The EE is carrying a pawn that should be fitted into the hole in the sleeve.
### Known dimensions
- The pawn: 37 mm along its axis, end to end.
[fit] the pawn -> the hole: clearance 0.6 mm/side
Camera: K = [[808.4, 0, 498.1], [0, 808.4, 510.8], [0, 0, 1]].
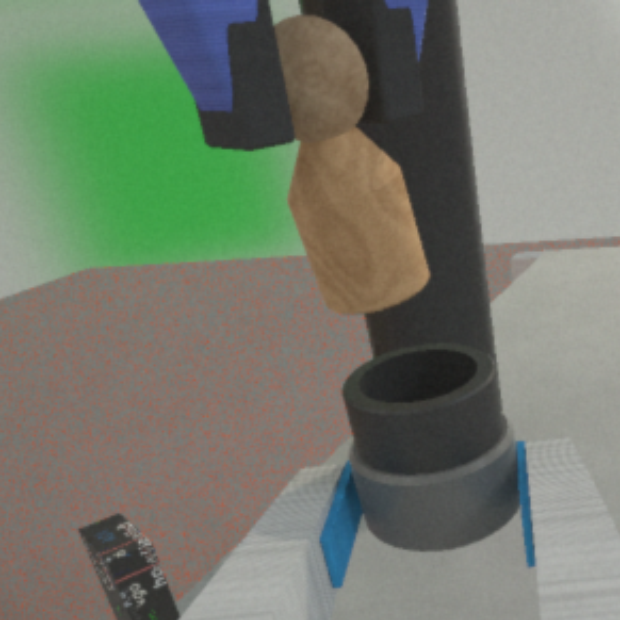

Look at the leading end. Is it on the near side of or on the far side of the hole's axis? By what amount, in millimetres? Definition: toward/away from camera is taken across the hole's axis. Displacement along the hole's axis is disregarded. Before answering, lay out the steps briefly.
Leading end at (377, 290), hole at (418, 374)
Gap along the axis ≈ 9.7 mm
Pushed straight in, it lands at (390, 348)
Its miss has a component of 30.5 px to the far side
Scale that way ≈ 2.58 px/mm
Offset = 30.5 / 2.58 = 11.8 mm
So: Far side, 11.8 mm
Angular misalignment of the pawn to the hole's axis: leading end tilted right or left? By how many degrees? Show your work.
Leading end at (377, 290)
30 mm back along its center line: (309, 77)
If it were straight, that would be at (330, 70)
The difference has a component of 21.7 px left
At about 7.64 px/mm, that's 21.7 / 7.64 = 2.8 mm
Its back end leans asin(2.8 / 30) = 5° that way, so its leading end points right
So: Right, 5°
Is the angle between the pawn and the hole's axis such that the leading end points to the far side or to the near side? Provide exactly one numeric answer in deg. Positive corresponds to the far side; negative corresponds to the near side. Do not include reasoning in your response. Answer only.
3
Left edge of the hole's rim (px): (359, 386)
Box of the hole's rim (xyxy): [359, 349, 477, 402]
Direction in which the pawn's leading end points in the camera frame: [0.21, 0.76, 0.61]
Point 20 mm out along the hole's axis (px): (391, 239)
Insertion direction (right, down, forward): [0.12, 0.82, 0.57]
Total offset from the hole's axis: 12.3 mm
